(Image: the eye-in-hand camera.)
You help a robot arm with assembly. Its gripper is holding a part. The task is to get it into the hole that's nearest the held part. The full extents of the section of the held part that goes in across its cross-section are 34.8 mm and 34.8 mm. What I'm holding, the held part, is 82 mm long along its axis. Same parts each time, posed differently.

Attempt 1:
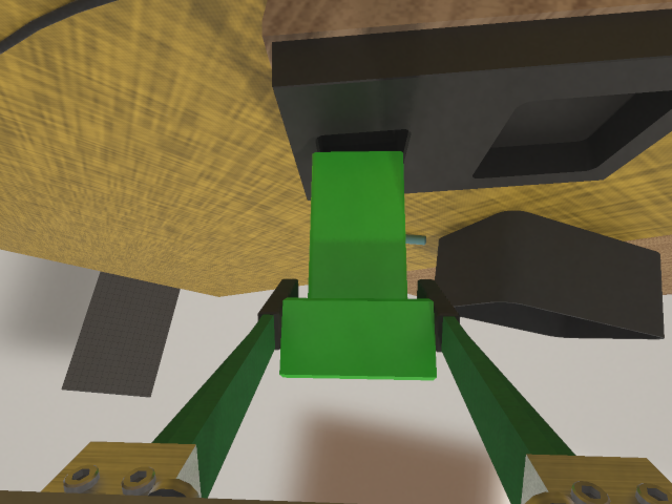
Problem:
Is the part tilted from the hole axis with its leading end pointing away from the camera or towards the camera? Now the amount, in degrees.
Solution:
0.7 deg towards
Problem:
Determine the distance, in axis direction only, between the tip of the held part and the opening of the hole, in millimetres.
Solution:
8.9

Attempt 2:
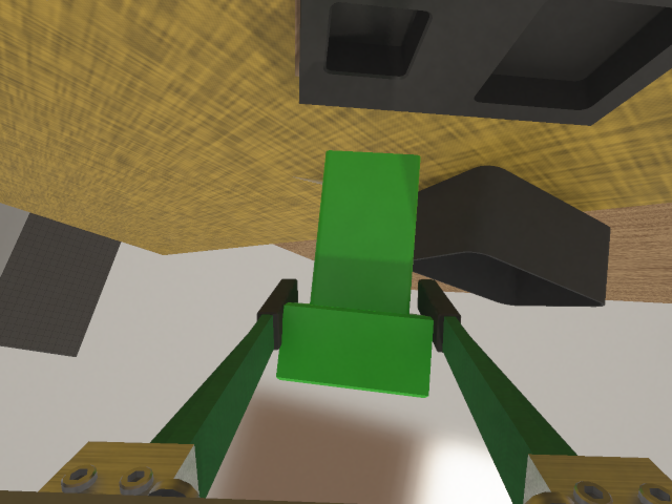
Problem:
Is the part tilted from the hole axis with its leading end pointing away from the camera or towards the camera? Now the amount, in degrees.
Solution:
4.6 deg towards
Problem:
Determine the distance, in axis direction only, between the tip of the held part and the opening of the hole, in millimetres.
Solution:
48.6

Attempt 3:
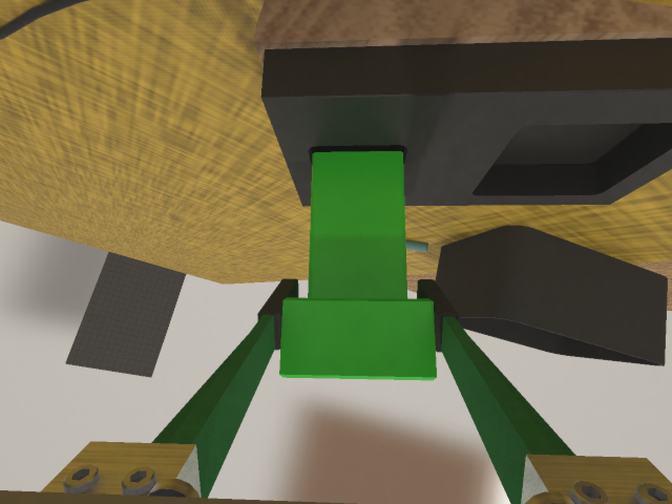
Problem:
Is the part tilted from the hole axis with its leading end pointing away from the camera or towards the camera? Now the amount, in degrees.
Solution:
0.0 deg
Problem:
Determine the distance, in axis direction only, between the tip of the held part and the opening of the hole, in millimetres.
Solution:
1.5

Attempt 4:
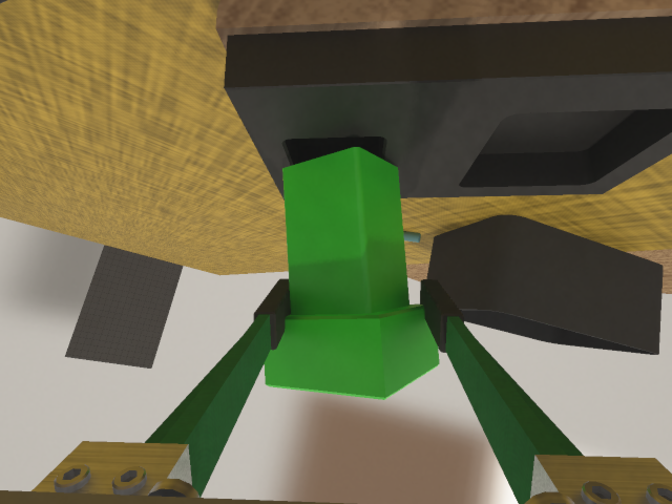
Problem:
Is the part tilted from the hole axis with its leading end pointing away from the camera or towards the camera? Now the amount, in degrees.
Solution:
7.3 deg towards
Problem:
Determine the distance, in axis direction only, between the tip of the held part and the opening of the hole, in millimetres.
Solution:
2.9

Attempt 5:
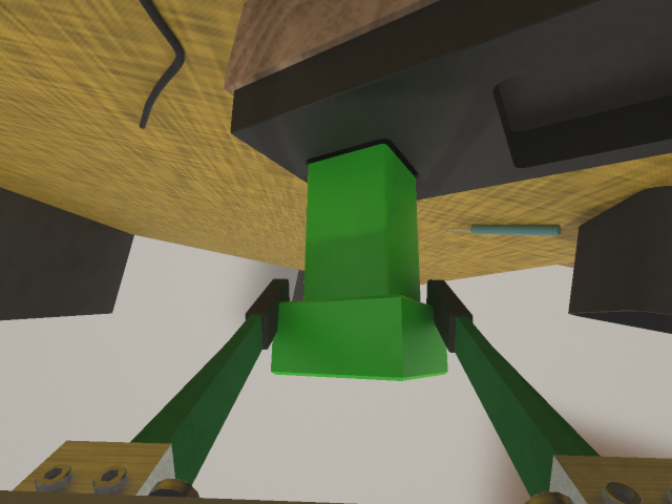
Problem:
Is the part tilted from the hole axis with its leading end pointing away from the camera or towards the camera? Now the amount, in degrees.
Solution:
0.3 deg away
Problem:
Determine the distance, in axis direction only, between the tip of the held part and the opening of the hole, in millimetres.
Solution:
1.3

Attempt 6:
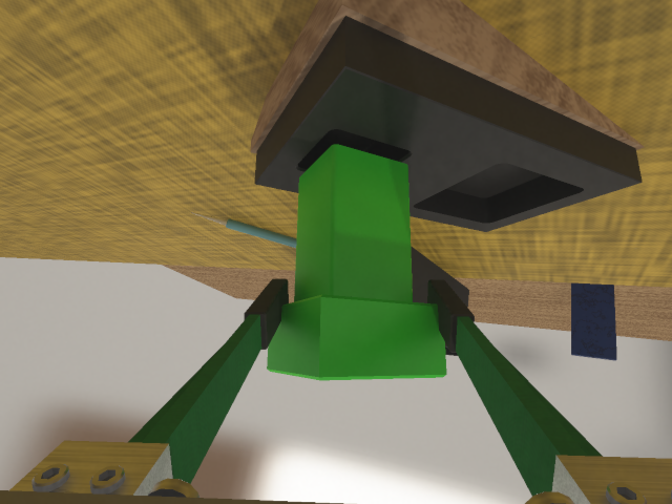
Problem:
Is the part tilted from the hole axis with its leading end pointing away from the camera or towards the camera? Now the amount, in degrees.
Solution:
0.1 deg away
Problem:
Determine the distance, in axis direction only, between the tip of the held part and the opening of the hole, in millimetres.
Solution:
5.1

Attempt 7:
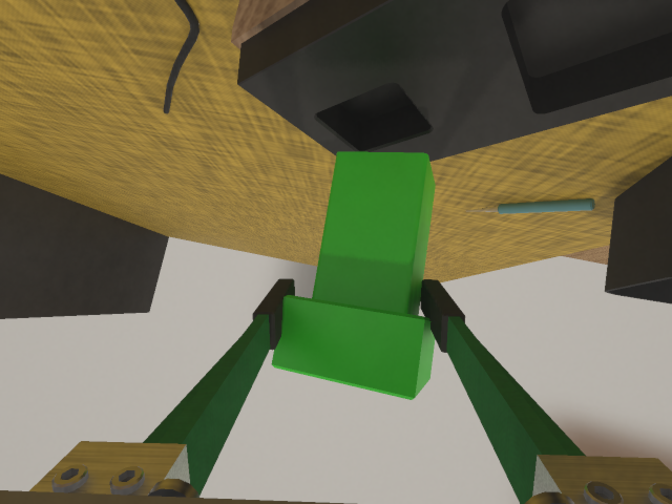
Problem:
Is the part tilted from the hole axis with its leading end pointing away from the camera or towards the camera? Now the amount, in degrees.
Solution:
5.4 deg towards
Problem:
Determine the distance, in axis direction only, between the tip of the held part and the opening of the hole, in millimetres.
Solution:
20.0

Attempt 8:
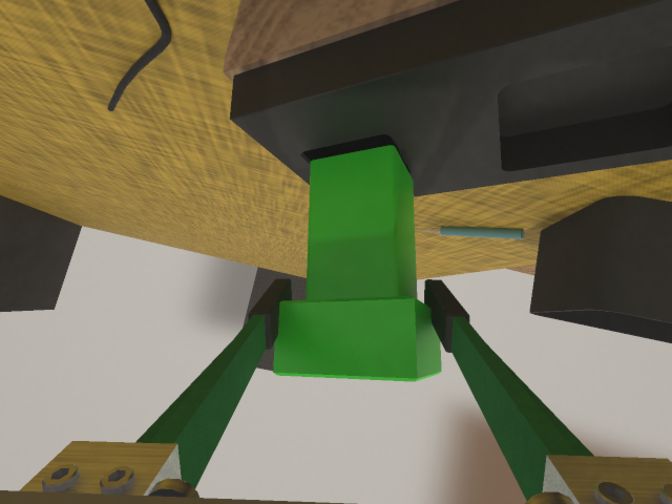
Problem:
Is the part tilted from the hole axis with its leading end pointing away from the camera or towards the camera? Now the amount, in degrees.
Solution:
0.0 deg
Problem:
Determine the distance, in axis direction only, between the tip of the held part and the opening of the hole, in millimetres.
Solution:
3.4
